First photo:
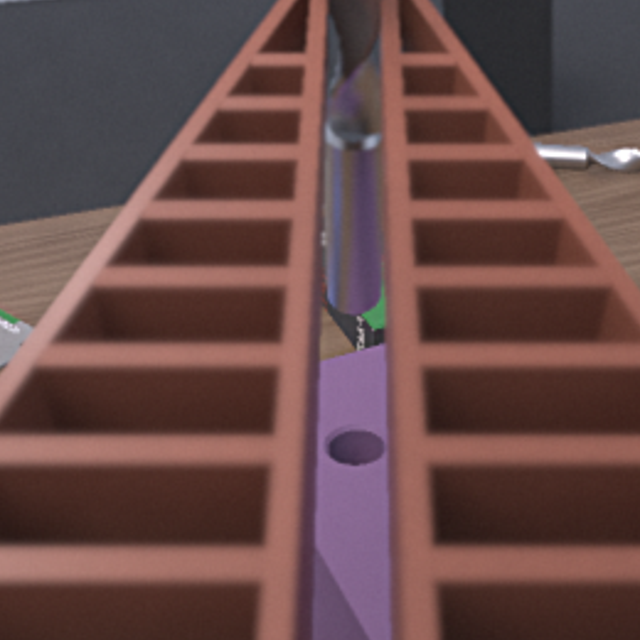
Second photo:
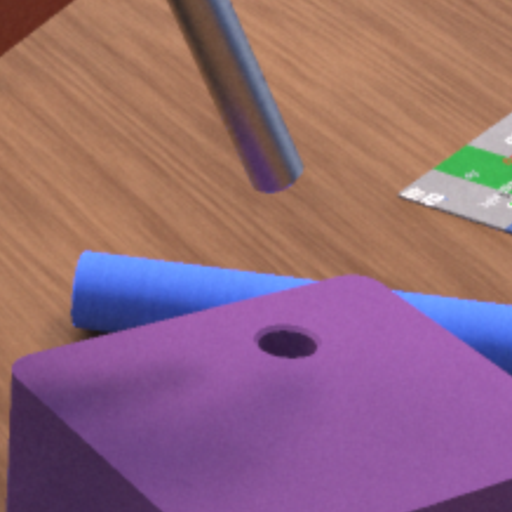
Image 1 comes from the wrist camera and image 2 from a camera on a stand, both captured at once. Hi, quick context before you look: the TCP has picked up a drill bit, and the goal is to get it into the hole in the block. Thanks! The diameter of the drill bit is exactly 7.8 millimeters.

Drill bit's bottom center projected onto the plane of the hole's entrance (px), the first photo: x=361, y=458

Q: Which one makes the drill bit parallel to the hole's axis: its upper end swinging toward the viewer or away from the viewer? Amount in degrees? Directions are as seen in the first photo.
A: 26° away

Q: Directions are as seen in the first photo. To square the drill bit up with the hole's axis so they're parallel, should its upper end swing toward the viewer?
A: No

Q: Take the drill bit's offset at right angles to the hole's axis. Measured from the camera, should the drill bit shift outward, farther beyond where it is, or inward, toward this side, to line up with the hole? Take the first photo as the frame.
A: Outward

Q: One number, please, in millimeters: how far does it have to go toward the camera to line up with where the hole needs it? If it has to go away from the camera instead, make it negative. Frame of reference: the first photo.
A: -3 mm
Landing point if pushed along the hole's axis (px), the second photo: x=265, y=343
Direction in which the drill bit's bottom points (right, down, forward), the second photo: [0.33, 0.79, 0.51]
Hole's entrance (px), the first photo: x=356, y=443
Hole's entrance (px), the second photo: x=287, y=341
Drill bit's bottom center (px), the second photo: x=279, y=179
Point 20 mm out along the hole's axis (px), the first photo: x=351, y=322
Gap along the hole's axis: 26 mm
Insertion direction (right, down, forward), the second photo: [-0.10, 0.90, 0.42]
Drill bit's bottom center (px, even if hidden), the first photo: x=354, y=294
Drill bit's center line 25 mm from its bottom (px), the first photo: x=353, y=175
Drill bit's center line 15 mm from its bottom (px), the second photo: x=240, y=92

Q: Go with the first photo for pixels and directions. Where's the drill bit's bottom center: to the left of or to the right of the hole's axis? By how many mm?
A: 1 mm right
